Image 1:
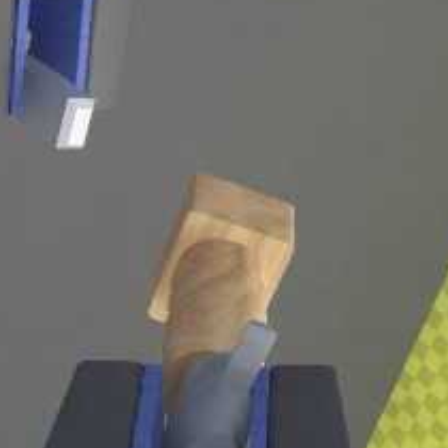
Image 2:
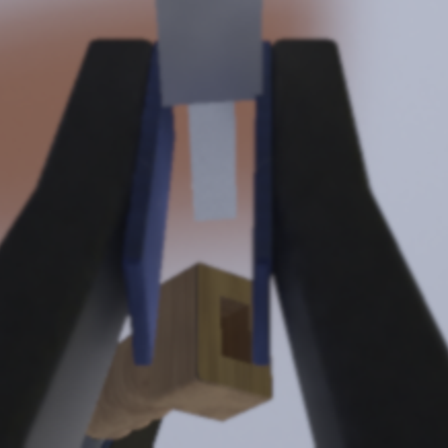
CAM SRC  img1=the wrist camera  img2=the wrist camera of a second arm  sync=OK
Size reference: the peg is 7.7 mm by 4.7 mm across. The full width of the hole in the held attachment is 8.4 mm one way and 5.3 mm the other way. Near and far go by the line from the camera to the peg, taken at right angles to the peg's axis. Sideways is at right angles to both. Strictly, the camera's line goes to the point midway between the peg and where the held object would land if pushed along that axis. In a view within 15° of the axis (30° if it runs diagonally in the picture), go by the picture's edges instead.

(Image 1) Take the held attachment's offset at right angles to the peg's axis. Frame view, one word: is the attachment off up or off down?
down
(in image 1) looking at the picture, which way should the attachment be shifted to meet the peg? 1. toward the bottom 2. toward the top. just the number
2
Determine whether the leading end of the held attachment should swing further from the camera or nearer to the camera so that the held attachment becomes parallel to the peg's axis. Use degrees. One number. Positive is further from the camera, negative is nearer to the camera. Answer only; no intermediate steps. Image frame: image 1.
-34
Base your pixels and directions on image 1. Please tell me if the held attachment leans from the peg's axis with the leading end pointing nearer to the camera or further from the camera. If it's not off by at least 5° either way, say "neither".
Further
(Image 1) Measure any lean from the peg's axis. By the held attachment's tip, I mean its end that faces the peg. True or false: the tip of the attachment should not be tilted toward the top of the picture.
True
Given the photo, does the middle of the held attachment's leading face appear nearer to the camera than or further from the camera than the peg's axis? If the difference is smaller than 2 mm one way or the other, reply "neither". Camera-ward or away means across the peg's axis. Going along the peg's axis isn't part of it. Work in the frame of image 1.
Further
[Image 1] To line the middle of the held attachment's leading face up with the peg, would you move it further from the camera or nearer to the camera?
Nearer
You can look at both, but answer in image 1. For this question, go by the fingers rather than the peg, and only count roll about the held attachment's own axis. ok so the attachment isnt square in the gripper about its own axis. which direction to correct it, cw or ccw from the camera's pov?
ccw
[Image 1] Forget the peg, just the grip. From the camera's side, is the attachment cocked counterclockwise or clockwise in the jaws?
clockwise
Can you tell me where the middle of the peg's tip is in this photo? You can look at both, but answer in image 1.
(80, 126)
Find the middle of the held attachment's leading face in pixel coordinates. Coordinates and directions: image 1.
(223, 238)
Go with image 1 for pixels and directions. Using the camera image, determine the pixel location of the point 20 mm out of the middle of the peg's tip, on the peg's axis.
(164, 187)
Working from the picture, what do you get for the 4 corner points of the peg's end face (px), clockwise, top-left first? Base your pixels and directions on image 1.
(77, 108), (91, 109), (82, 144), (68, 144)
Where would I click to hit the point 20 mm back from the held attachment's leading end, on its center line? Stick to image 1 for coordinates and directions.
(215, 329)
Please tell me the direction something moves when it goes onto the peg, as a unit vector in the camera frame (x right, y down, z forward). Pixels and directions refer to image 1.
[-0.67, -0.47, 0.58]
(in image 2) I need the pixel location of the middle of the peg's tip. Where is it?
(213, 198)
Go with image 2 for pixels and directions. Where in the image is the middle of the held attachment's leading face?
(235, 329)
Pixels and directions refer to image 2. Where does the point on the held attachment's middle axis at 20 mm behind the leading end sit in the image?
(145, 375)
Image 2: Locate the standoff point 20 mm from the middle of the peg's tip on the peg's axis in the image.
(217, 299)
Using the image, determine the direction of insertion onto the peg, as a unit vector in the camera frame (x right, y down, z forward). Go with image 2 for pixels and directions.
[0.01, -0.78, -0.63]
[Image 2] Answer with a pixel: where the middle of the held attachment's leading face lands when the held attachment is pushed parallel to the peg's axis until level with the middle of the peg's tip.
(232, 181)
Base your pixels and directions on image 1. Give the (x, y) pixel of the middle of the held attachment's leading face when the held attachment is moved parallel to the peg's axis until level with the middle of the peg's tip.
(90, 142)
